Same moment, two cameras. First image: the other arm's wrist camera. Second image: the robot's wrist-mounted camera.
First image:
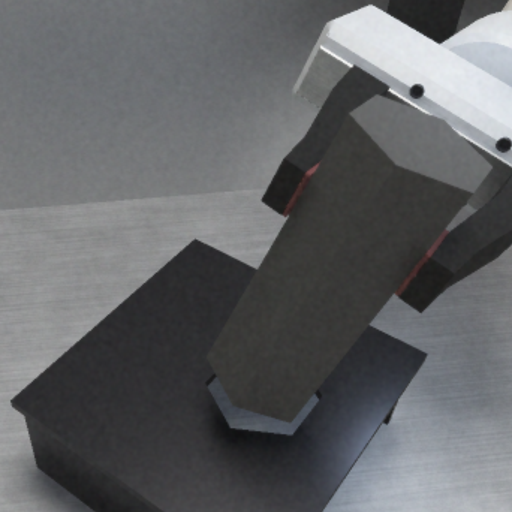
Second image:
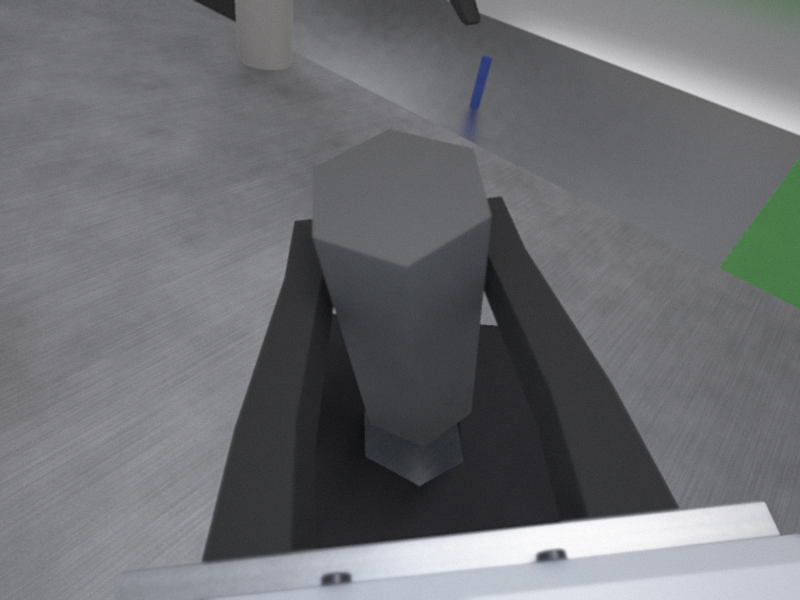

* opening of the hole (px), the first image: (263, 389)
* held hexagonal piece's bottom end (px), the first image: (261, 373)
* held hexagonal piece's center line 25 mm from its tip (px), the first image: (293, 327)
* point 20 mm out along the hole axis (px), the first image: (268, 354)
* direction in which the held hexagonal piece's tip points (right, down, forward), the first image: [-0.31, 0.67, 0.67]
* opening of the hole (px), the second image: (414, 432)
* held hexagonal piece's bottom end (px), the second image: (417, 391)
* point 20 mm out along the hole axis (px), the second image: (424, 400)
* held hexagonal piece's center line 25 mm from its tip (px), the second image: (414, 358)
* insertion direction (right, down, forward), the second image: [-0.16, 0.73, 0.66]
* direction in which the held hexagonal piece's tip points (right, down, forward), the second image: [0.08, 0.56, 0.82]
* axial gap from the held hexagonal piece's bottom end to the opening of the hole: 16.5 mm
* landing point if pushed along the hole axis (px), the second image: (409, 418)
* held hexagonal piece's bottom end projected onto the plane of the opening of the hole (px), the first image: (257, 402)
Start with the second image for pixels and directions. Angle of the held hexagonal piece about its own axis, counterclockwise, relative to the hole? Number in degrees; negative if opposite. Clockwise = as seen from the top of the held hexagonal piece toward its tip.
2
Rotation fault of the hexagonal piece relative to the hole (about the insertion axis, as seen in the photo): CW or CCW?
CCW
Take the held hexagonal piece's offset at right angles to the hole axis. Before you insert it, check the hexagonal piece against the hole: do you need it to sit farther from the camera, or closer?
Closer
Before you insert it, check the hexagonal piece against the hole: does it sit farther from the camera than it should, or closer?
Farther
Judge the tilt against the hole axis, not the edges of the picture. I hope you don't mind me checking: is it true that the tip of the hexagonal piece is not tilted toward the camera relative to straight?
Yes
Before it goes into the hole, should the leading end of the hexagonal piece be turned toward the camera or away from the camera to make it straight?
toward
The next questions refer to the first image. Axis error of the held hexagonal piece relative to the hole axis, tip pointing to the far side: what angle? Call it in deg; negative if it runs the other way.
-5
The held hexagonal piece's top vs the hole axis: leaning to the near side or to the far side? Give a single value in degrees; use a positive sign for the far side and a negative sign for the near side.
5
